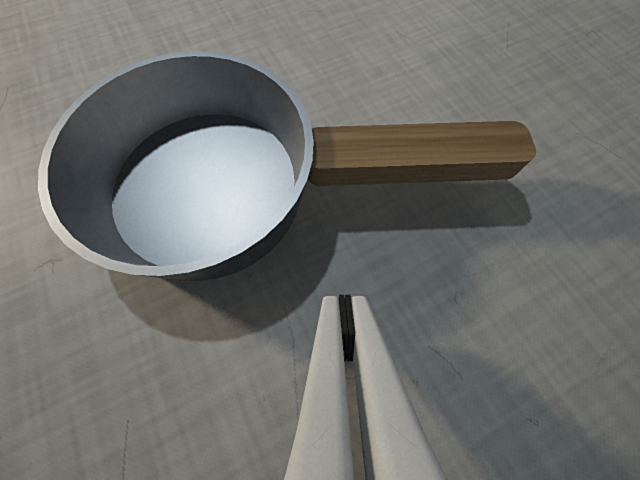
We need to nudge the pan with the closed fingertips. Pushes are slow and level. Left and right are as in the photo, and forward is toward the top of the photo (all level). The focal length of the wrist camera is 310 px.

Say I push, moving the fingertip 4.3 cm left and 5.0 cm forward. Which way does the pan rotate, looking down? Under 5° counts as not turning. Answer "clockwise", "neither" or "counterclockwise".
neither

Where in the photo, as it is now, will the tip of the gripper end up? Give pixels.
(246, 197)

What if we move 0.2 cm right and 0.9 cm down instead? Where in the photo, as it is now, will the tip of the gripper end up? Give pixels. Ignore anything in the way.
(347, 311)

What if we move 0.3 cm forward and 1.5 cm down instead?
(341, 306)
